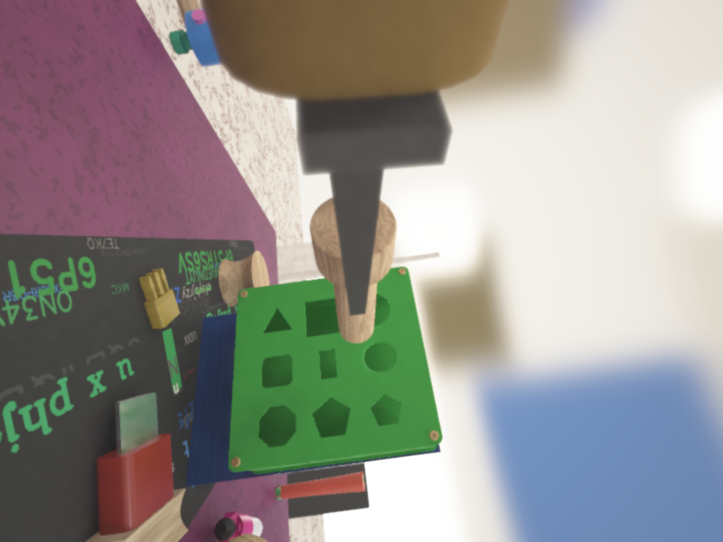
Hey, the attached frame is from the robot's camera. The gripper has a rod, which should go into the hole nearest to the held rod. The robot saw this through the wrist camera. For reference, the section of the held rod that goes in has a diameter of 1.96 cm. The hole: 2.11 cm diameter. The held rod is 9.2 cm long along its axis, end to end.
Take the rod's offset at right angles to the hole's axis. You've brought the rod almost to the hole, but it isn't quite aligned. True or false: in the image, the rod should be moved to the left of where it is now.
False
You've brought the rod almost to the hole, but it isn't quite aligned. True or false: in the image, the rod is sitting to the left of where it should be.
True
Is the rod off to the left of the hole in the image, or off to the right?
It's off to the left.
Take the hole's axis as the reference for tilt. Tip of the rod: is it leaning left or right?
Left.
